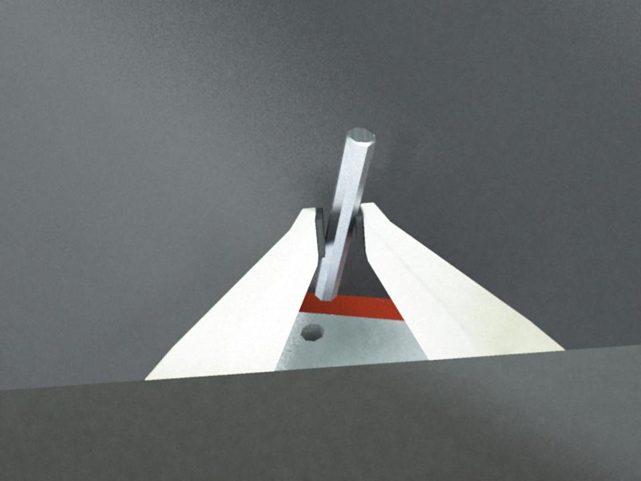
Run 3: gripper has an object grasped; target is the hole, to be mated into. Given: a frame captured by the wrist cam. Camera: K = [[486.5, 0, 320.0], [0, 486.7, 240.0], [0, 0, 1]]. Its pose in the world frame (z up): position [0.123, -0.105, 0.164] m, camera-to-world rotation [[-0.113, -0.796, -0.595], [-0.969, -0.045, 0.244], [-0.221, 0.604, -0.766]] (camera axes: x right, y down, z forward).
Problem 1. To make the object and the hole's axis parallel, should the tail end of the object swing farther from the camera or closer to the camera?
Farther
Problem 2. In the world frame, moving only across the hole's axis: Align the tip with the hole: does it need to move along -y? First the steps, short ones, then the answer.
Move right ≈ -6.5 mm, along [0.00, -0.94, -0.34]
Move farther from the camera ≈ 1.9 mm, along [0.00, 0.34, -0.94]
y: -6.5 × -0.94 + 1.9 × 0.34 = 6.8 mm
Final answer: No
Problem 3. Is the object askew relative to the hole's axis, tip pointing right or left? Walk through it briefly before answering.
Tip at (325, 293)
50 mm back along its center line: (352, 172)
If it were straight, that would be at (305, 155)
The difference has a component of 42.2 px right
At about 3.84 px/mm, that's 42.2 / 3.84 = 11.0 mm
Its tail end leans asin(11.0 / 50) = 13° that way, so its tip points left
Final answer: Left
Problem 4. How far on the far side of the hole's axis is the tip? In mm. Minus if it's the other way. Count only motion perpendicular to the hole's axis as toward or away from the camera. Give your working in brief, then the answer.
Tip at (325, 293), hole at (312, 332)
Gap along the axis ≈ 19.3 mm
Pushed straight in, it lands at (331, 333)
Its miss has a component of 4.1 px closer to the camera
Scale that way ≈ 2.12 px/mm
Offset = 4.1 / 2.12 = 1.9 mm
Final answer: -1.9
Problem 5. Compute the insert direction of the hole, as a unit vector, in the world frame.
[-1.00, 0.00, 0.00]
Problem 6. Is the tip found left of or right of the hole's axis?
Right
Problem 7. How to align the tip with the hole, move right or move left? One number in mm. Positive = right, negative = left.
-6.5
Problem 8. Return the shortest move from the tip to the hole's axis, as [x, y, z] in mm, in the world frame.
[0.0, 6.8, 0.4]
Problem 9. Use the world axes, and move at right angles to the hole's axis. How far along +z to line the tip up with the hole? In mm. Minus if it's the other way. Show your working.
Move right ≈ -6.5 mm, along [0.00, -0.94, -0.34]
Move farther from the camera ≈ 1.9 mm, along [0.00, 0.34, -0.94]
z: -6.5 × -0.34 + 1.9 × -0.94 = 0.4 mm
Final answer: +0.4
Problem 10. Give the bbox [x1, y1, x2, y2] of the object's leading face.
[316, 285, 334, 300]
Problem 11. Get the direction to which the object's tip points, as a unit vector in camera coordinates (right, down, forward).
[-0.13, 0.69, 0.71]
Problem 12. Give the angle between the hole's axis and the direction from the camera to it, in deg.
43°
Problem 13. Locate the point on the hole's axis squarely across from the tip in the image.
(305, 292)
